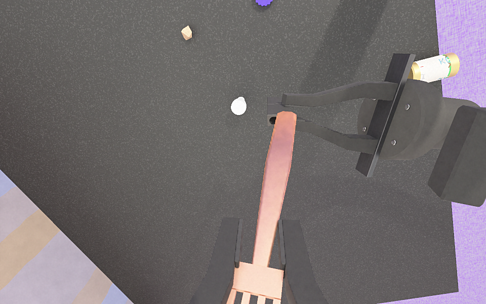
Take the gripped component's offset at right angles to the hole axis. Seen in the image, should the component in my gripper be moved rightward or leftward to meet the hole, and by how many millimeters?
Leftward, 6.9 mm
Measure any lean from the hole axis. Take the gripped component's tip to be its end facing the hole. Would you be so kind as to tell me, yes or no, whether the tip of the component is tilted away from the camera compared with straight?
No
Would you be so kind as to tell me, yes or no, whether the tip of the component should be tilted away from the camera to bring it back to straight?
Yes
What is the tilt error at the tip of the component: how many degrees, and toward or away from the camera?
12° toward the camera
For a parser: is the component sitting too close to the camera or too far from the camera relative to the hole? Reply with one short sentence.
It is too close to the camera.
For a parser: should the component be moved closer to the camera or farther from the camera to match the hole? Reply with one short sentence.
It should be moved farther from the camera.
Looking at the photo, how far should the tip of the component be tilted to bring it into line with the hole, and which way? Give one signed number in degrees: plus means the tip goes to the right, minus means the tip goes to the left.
-11°
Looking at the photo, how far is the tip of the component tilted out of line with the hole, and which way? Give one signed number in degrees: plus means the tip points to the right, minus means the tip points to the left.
11°
